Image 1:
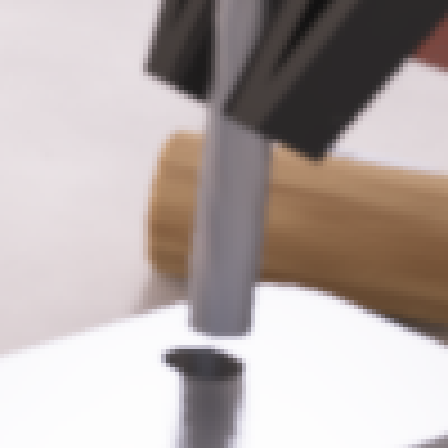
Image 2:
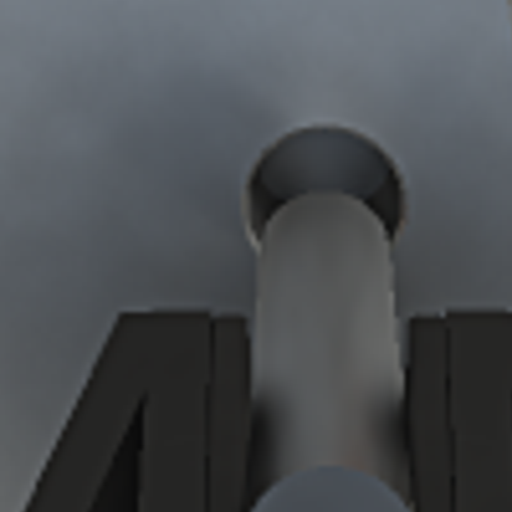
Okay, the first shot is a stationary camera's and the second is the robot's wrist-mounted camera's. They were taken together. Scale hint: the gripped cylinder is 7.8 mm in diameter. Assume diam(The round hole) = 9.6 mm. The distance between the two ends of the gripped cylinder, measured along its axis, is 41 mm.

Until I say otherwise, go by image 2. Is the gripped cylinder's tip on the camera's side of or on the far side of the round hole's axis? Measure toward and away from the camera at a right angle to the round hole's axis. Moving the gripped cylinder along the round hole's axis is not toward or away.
far side

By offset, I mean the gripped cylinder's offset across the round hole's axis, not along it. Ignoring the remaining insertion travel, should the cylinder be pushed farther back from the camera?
No.
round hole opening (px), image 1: [203, 362]
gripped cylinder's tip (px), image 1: [219, 327]
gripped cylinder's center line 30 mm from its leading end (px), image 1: [245, 78]
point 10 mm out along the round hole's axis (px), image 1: [212, 280]
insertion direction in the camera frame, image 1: [-0.05, 0.96, 0.29]
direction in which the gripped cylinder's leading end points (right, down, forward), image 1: [-0.05, 0.96, 0.29]
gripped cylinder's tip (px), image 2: [324, 252]
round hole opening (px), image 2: [324, 206]
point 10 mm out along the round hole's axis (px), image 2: [325, 258]
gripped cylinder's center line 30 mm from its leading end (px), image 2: [328, 447]
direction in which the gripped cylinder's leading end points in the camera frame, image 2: [0.00, -0.38, 0.93]
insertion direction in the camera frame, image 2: [0.00, -0.38, 0.93]
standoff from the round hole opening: 4 mm
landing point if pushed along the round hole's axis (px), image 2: [324, 232]
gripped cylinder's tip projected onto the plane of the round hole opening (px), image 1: [215, 360]

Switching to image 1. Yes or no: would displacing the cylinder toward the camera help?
Yes

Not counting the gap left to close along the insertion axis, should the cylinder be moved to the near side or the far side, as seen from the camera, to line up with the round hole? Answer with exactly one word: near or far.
near
